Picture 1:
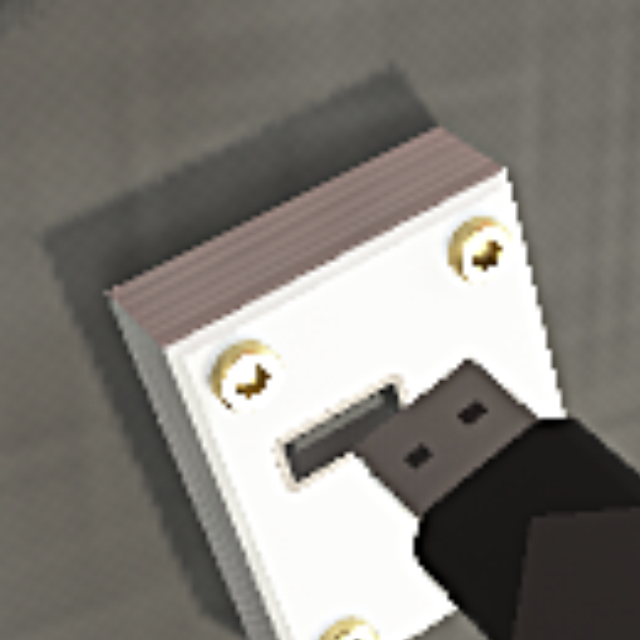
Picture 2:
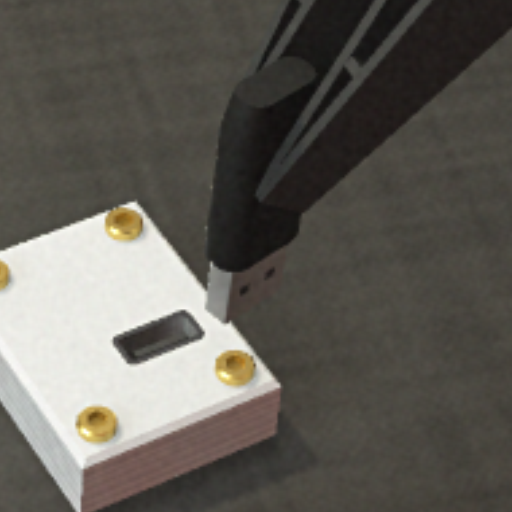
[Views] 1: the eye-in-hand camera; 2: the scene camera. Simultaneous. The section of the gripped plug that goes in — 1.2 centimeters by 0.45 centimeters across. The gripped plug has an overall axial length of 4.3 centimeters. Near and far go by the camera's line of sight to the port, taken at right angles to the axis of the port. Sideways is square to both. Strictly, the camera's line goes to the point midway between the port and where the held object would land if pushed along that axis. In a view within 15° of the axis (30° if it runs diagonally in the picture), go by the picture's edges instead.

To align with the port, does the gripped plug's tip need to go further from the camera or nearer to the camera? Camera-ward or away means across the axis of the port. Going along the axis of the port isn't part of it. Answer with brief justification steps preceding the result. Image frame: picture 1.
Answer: Picture 1: tip at (421, 418), port at (345, 432)
Picture 2: tip at (242, 299), port at (158, 337)
Let g be the gap along the axis, d the offset away from picture 1's camera, and s the offset downward in picture 1
s ≈ -5.2 mm
In picture 1 it looks 3.6 mm out along the axis: 0.67 g + 0.74 d + 0.02 s = 3.6
In picture 2 it looks 12.2 mm across the axis (right is positive): -0.84 d + 0.55 s = 12.2
Solving: g = 25.3 mm, d = -17.9 mm
So: further

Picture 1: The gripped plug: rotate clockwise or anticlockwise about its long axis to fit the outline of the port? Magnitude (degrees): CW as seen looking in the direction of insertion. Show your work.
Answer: Across its tip, its midline runs from (361, 466) to (480, 371)
Matched to the port, that would run from (355, 454) to (485, 383)
So it's rolled about 13° anticlockwise
So: clockwise, 13 degrees

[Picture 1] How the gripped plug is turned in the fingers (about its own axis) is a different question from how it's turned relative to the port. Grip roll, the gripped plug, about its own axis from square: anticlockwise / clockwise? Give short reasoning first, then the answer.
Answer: Across its tip, its midline runs from (361, 466) to (480, 371)
Square in the fingers, that would run from (353, 446) to (486, 390)
So it's rolled about 20° anticlockwise
So: anticlockwise

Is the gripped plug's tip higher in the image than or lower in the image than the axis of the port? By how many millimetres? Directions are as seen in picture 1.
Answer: higher, 5.2 mm

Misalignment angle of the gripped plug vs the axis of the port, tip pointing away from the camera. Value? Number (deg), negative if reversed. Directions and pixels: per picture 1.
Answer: 1
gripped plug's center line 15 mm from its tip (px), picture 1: (520, 513)
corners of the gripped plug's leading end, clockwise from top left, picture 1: (348, 448), (469, 353), (490, 388), (373, 483)
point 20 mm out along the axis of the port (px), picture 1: (457, 534)
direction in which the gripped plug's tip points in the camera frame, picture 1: [-0.60, -0.45, 0.66]
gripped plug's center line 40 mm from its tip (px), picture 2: (272, 100)
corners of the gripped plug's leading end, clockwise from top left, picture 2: (203, 309), (259, 273), (281, 290), (224, 326)
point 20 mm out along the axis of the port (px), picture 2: (164, 251)
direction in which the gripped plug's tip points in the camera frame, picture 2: [-0.08, 0.72, 0.69]
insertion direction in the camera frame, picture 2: [-0.04, 0.70, 0.71]
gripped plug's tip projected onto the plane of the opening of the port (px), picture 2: (230, 410)
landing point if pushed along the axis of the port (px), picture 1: (269, 288)
